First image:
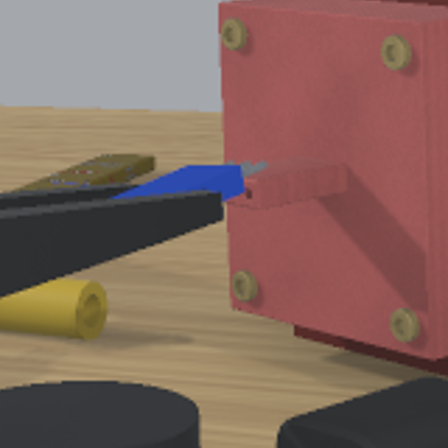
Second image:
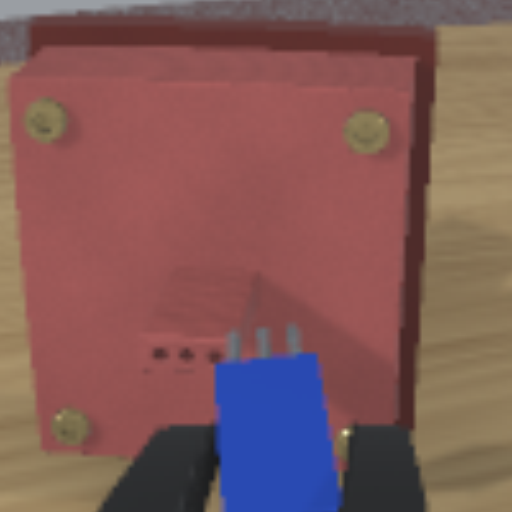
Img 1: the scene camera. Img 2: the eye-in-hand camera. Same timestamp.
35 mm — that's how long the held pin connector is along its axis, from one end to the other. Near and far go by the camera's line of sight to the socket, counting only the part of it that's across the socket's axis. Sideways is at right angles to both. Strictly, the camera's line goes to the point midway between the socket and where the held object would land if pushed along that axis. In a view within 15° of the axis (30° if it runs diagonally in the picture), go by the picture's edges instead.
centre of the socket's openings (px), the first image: (235,191)
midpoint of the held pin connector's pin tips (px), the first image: (248,164)
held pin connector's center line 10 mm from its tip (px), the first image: (211,180)
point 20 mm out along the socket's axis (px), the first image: (144,209)
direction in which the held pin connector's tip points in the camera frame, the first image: [0.66, -0.24, 0.71]
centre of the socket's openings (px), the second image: (187,356)
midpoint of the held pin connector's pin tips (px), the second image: (262,331)
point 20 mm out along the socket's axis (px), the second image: (154,442)
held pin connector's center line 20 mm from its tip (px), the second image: (273,436)
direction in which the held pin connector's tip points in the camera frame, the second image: [-0.18, -0.60, 0.77]
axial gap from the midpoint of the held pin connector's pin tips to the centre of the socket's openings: 5.3 mm
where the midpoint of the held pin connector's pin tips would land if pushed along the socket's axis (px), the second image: (268,311)
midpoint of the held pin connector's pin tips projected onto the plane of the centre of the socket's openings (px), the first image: (272,159)
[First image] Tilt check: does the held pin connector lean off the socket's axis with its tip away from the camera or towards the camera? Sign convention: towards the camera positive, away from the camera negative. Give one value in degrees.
-9
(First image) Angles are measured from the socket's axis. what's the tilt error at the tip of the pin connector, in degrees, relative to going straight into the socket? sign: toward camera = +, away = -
-9°
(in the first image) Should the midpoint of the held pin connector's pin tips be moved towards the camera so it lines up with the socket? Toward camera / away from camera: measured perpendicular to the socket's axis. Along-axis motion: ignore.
no
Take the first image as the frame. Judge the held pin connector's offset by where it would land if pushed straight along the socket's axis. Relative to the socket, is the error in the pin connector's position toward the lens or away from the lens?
Toward the lens
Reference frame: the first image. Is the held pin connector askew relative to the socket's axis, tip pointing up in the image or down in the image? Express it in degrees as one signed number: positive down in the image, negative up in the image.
-9
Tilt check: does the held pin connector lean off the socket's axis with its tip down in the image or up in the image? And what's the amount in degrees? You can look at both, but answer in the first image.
9° up
